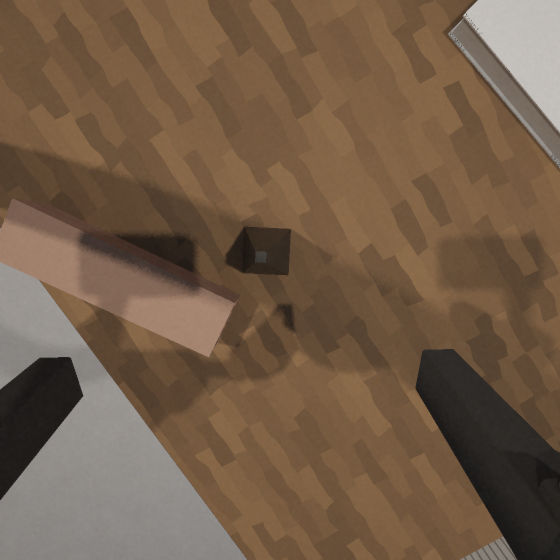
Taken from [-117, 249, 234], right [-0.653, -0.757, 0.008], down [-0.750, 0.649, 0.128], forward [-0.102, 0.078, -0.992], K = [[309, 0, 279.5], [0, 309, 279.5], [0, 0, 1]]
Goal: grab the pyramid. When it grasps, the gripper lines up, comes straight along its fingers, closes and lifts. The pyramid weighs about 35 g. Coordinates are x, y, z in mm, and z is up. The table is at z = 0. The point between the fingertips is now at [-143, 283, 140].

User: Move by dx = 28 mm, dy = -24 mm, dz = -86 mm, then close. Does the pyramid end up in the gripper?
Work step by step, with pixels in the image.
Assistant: Open fingertips: [167, 250] and [354, 246]
Their height above the table: 54 mm
Way in: clear.
The fingers overlap it by 27 mm from their tips.
Width at the pads: 15 mm
Once gripped, the pads press on it about 10° from head-on.
Weight: about 35 g
Center of mass: [265, 252]
The pads can hold that.
Answer: Yes.
